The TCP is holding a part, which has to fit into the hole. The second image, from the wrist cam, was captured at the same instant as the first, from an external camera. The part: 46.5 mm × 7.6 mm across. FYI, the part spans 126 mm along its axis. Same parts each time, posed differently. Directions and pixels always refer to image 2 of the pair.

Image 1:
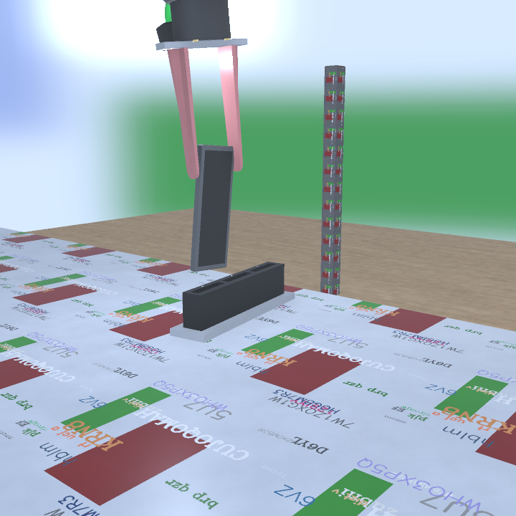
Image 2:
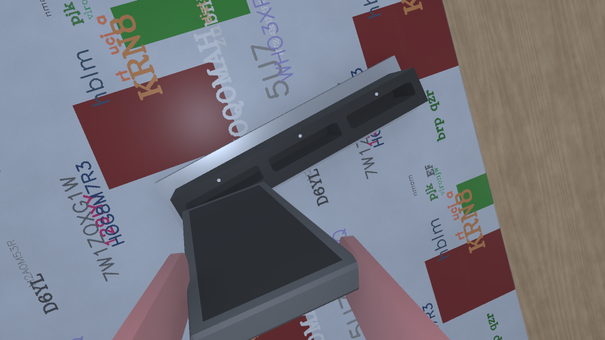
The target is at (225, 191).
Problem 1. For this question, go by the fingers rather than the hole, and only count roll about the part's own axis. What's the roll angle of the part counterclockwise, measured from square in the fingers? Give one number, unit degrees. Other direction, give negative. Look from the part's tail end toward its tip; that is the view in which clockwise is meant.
14
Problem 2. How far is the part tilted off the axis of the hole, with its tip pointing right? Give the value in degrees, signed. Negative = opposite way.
-5
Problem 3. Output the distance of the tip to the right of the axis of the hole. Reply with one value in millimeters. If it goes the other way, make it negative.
-0.3
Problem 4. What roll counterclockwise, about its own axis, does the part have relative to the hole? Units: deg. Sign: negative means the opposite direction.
-10
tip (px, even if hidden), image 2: (226, 202)
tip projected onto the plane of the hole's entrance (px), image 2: (224, 195)
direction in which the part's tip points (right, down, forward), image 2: [-0.29, -0.13, 0.95]

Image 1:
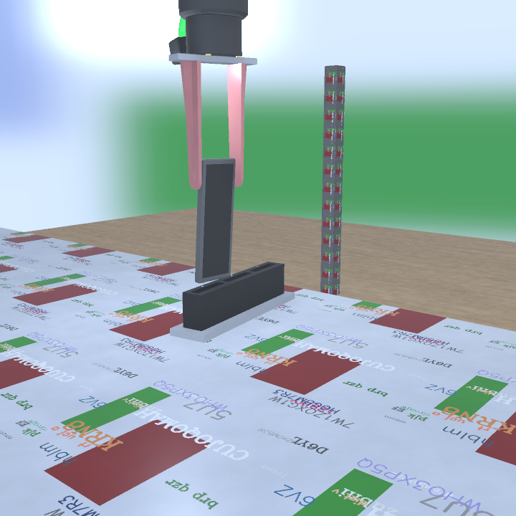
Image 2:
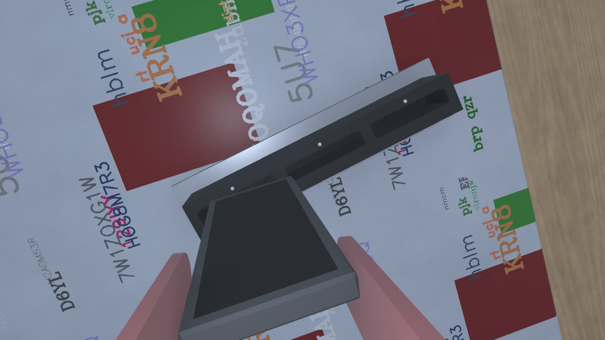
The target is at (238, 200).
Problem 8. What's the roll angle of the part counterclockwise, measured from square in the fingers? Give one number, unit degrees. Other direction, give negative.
13
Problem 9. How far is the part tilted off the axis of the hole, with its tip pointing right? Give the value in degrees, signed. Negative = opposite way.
-2
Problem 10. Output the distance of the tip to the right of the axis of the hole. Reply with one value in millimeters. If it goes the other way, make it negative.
8.0
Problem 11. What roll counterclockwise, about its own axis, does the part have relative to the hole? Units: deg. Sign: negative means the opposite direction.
-10
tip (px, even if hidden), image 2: (252, 194)
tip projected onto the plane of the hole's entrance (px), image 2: (252, 191)
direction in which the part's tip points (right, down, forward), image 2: [-0.16, -0.18, 0.97]

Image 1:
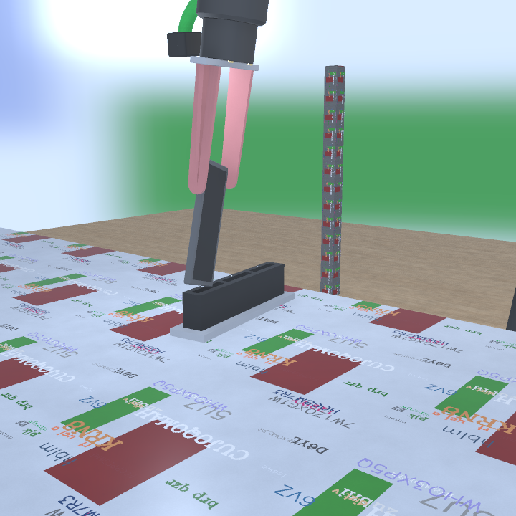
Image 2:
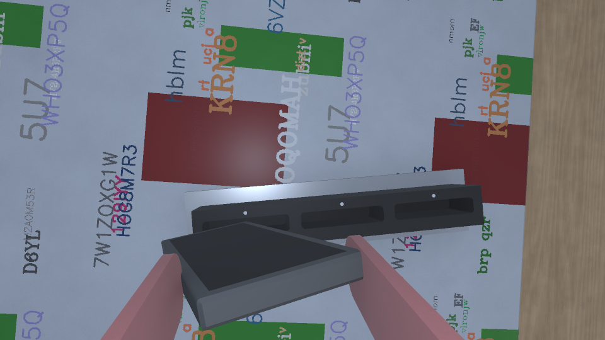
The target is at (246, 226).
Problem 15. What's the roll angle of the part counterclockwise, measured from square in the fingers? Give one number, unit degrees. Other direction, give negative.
6
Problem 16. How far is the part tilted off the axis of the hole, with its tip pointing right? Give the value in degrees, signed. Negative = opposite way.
-17
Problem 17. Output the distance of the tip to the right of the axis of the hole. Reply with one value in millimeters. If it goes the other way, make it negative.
-20.7
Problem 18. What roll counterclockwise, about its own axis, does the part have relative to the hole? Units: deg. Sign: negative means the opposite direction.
6
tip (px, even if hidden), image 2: (207, 237)
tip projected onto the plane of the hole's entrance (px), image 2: (208, 235)
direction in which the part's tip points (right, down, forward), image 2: [-0.38, 0.06, 0.92]

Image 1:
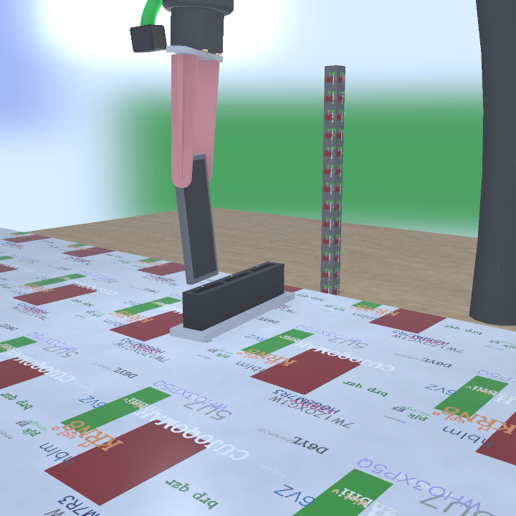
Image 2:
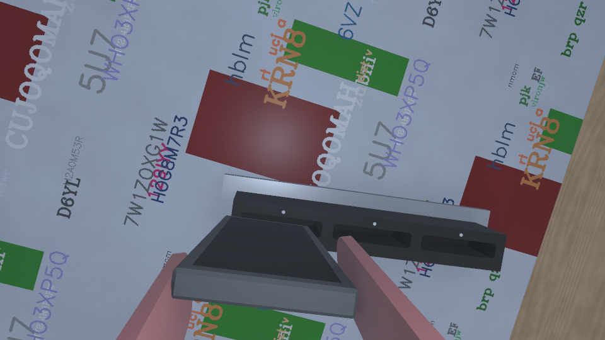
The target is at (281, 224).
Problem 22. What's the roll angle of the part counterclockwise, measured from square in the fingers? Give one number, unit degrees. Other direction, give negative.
-13
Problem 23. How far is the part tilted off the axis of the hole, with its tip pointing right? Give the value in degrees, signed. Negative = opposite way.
1
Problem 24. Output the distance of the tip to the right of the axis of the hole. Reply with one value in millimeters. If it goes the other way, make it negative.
-9.0
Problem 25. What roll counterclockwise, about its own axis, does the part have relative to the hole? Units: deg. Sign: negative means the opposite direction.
0
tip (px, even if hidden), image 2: (266, 227)
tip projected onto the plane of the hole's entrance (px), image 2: (266, 223)
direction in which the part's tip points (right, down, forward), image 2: [-0.09, 0.02, 1.00]

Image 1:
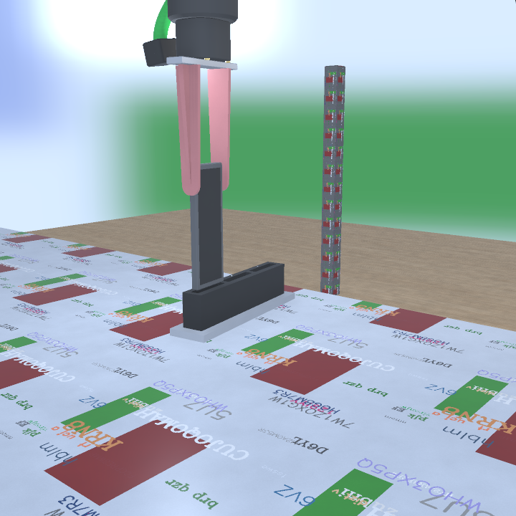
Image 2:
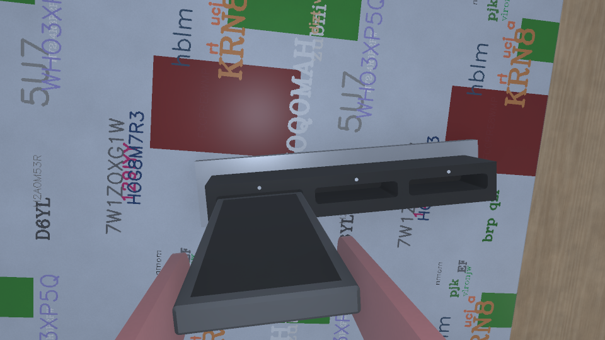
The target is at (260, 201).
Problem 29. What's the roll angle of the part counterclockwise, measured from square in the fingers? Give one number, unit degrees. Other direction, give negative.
0
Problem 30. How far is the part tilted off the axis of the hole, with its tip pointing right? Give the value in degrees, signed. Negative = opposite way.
0
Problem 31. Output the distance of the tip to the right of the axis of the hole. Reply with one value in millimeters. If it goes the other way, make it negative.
0.0
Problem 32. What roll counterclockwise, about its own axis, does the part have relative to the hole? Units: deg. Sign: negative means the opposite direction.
0
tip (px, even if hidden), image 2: (260, 201)
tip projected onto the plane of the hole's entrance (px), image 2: (260, 201)
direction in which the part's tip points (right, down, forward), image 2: [-0.12, -0.13, 0.98]
